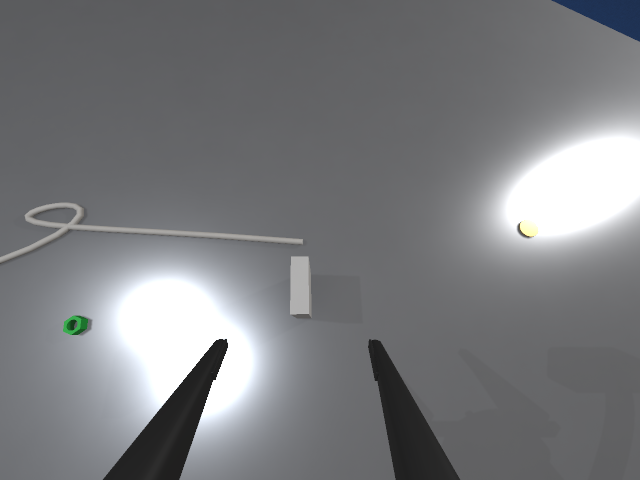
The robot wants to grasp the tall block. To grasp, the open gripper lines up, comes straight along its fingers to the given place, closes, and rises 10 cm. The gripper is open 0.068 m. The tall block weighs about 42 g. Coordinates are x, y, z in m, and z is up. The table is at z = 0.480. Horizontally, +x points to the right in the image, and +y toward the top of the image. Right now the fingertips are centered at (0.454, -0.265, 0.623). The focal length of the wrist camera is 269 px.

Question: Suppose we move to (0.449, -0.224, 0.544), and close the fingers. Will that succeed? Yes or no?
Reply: Yes
